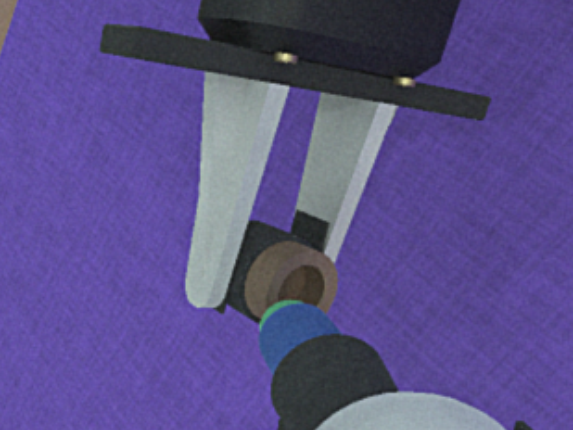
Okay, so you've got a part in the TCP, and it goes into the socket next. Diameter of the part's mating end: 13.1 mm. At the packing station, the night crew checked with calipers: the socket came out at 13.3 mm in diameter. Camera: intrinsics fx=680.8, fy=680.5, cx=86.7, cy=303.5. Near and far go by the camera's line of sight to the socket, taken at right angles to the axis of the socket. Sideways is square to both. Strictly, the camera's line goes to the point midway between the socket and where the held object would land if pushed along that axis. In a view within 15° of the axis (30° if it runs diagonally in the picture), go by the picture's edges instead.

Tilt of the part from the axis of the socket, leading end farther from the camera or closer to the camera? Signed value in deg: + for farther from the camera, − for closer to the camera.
+20

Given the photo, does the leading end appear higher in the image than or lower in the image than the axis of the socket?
lower

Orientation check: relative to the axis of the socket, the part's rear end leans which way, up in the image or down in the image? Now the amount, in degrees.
11° down

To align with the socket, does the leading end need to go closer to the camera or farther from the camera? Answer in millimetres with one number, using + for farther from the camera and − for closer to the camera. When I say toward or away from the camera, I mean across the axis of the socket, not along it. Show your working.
Leading end at [287, 324], socket at [302, 292]
Gap along the axis ≈ 2.6 mm
Pushed straight in, it lands at [280, 320]
Its miss has a component of 4.7 px closer to the camera
Scale that way ≈ 3.14 px/mm
Offset = 4.7 / 3.14 = 1.5 mm
=> +1.5

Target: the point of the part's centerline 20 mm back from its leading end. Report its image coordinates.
[312, 362]

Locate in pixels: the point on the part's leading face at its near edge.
[266, 311]

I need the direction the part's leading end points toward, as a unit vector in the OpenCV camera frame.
[0.01, -0.36, 0.93]

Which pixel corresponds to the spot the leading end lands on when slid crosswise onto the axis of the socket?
[309, 296]
